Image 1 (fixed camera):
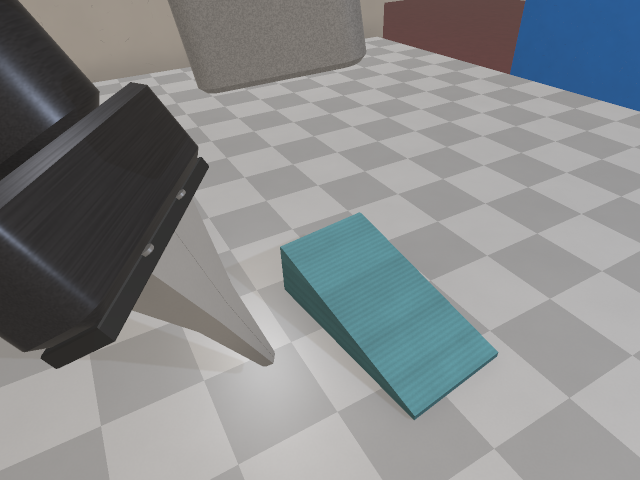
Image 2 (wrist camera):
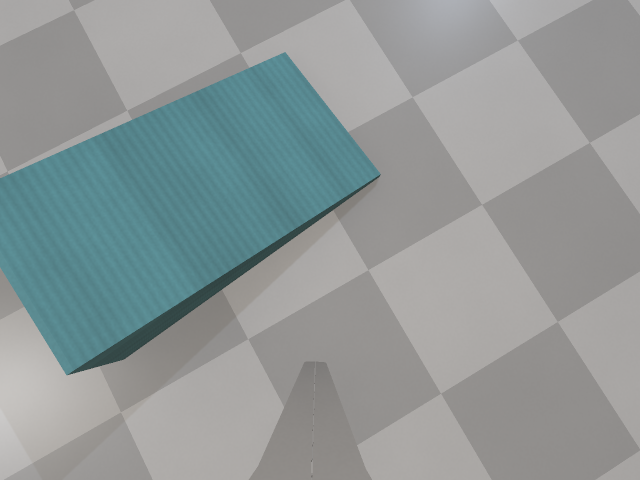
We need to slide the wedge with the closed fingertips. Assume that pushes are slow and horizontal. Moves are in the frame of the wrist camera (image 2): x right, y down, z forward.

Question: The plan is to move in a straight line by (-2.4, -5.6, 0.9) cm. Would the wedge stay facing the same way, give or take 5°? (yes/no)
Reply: no

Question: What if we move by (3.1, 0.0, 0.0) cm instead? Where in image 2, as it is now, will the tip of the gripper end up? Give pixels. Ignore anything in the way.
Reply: (426, 367)
